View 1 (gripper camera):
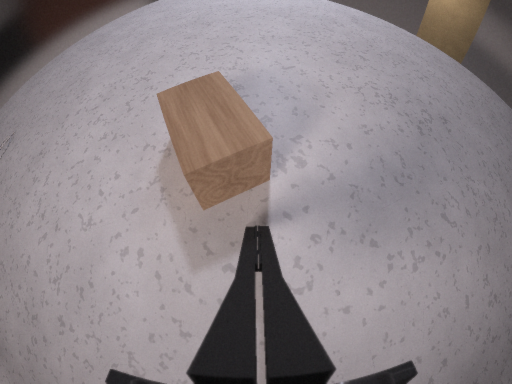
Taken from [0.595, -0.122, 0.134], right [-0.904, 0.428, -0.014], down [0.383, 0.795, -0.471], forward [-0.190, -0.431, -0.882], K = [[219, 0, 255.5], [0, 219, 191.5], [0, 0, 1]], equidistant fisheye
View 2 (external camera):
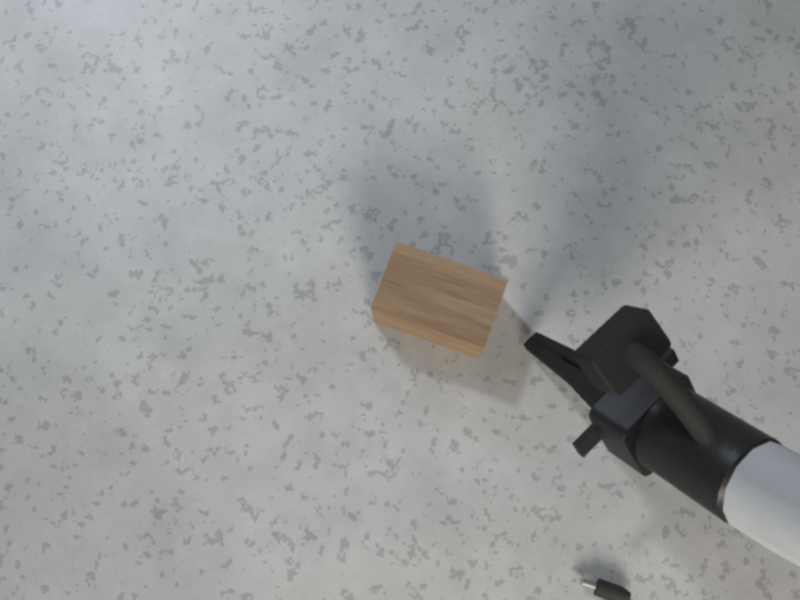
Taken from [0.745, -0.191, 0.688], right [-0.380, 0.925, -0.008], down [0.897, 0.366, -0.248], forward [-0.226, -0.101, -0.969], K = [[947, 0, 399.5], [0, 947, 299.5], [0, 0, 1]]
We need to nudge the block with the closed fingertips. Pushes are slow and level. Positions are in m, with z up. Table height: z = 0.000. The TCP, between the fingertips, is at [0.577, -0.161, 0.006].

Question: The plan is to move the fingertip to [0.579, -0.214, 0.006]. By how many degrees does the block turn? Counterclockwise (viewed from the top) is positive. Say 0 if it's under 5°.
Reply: 0

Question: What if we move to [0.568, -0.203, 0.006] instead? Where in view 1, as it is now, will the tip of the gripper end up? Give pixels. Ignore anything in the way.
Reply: [243, 172]

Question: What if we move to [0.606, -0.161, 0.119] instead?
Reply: [102, 81]

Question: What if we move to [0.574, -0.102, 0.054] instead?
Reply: [333, 320]
